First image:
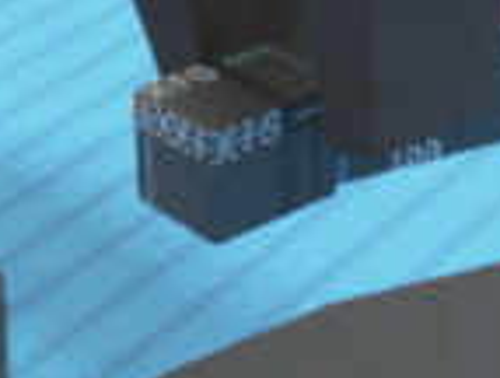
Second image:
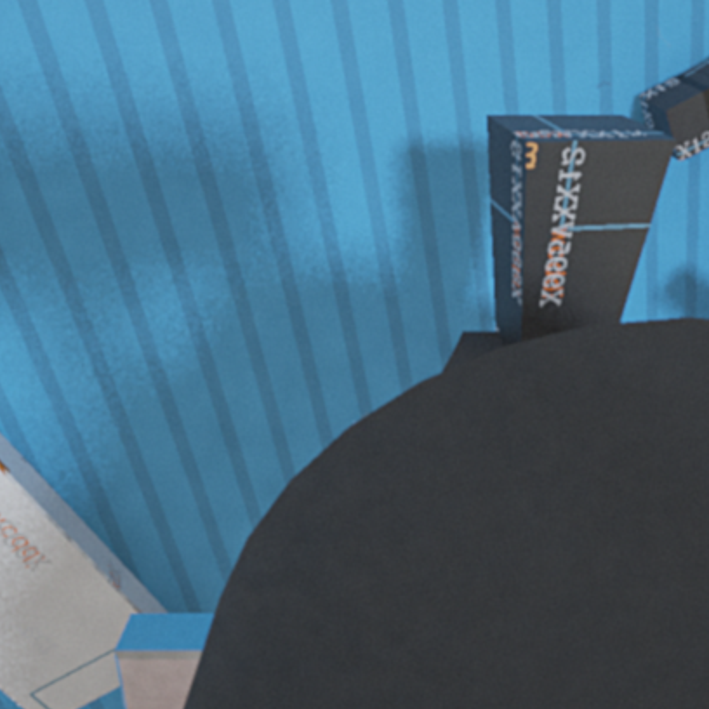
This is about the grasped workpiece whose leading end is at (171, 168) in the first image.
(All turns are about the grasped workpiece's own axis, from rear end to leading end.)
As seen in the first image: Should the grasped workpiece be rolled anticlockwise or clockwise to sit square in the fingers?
anticlockwise
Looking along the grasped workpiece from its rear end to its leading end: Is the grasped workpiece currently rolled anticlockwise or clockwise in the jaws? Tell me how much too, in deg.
16° anticlockwise
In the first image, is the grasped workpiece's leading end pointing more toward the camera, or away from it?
toward
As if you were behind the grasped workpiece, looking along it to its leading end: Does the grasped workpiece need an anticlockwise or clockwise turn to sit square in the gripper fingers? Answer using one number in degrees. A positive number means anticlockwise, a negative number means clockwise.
-16
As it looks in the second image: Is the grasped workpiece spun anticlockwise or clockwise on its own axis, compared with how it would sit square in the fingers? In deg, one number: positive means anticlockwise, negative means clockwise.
16
